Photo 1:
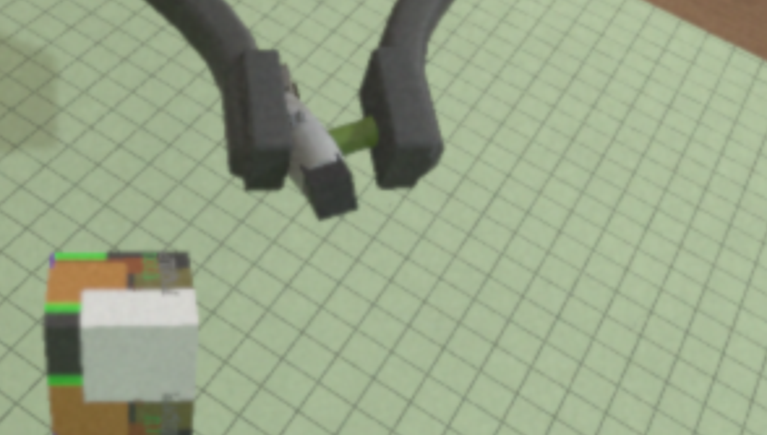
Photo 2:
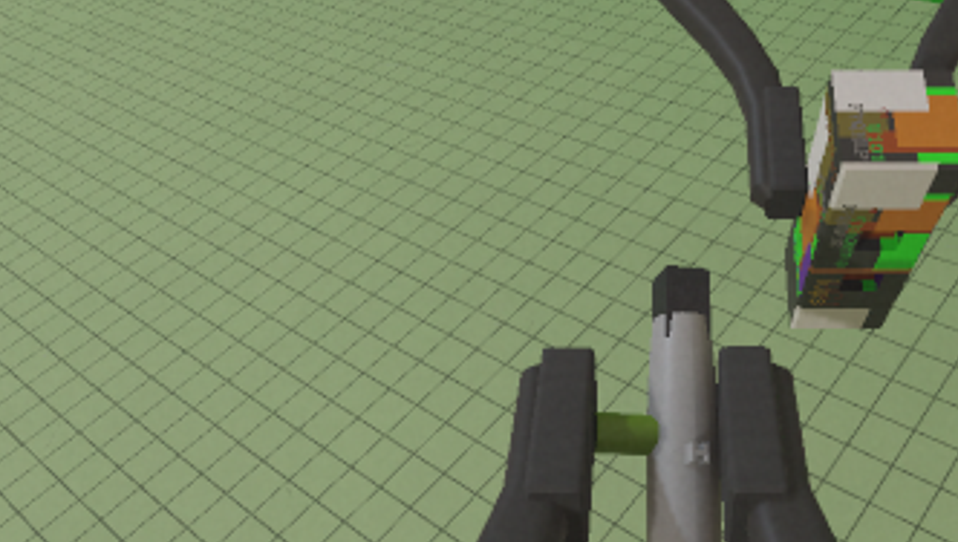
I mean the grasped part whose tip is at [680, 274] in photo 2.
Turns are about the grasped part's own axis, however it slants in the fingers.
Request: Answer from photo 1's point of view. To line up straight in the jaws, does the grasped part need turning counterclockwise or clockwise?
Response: clockwise
